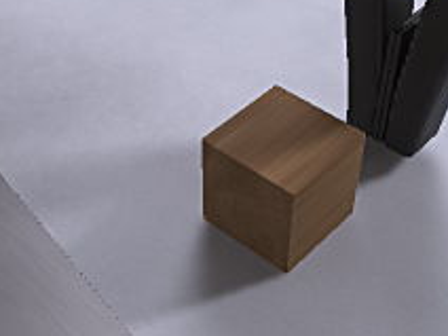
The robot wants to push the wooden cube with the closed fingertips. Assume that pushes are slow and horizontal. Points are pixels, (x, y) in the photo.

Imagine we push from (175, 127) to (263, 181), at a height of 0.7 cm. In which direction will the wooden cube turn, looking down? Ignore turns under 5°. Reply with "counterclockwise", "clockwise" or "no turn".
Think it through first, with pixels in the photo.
In the photo, it goes mostly right.
The center of mass is at (281, 177). Projected to the push's height, it's at (280, 192).
The push's line passes through the center of mass.
Pushing right, through the center of mass, slides it with almost no turn.
Answer: no turn
